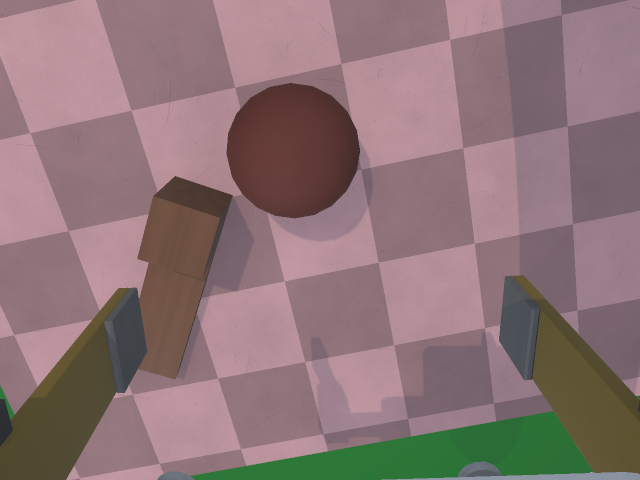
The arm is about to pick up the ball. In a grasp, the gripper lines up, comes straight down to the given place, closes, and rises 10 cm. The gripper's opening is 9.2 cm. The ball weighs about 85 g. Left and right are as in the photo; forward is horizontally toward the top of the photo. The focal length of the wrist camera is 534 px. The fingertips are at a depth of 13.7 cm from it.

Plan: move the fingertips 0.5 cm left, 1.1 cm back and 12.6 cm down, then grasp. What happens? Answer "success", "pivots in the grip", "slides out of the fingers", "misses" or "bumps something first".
slides out of the fingers
